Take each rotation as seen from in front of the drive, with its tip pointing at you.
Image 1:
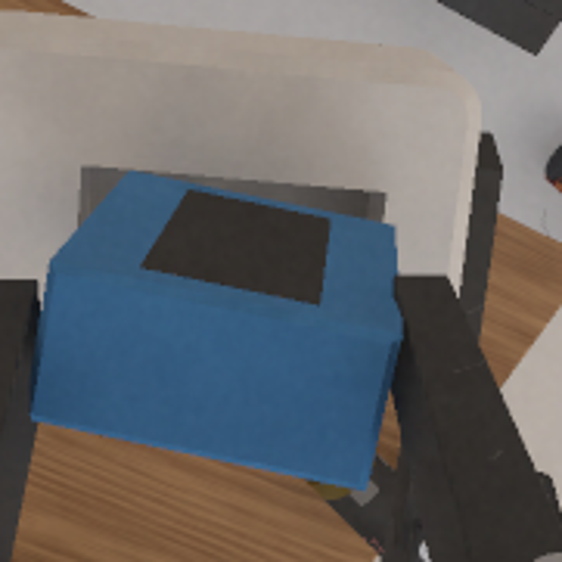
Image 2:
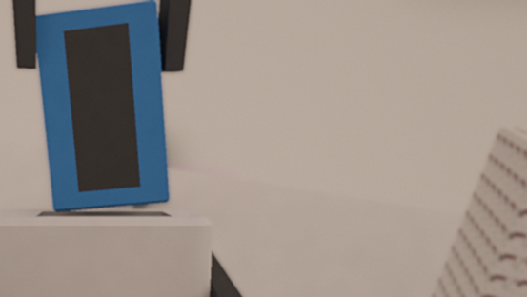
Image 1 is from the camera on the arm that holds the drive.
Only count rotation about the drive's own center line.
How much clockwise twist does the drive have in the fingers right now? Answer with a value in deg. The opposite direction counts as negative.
-12
